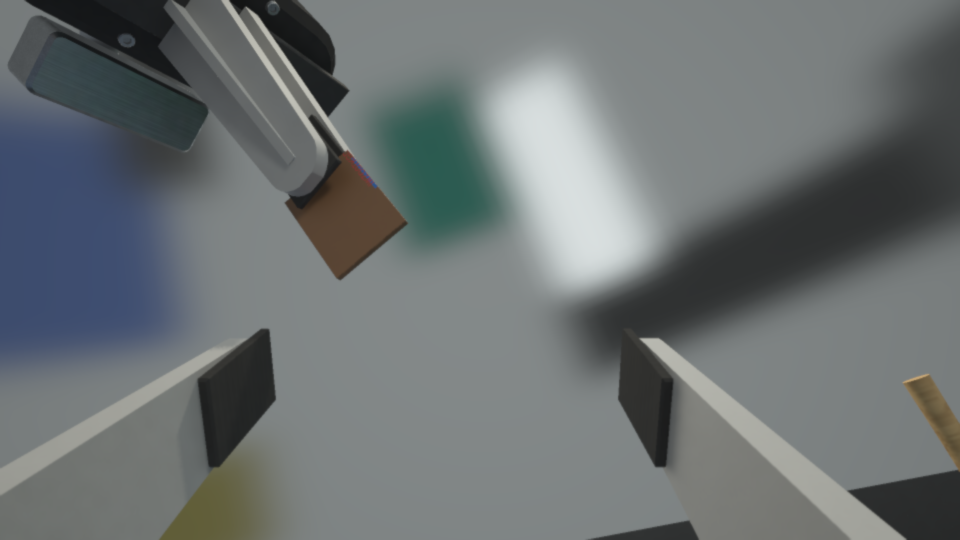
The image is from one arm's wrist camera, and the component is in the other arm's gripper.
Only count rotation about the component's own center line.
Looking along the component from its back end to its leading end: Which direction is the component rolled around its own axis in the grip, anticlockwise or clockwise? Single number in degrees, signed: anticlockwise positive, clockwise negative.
14
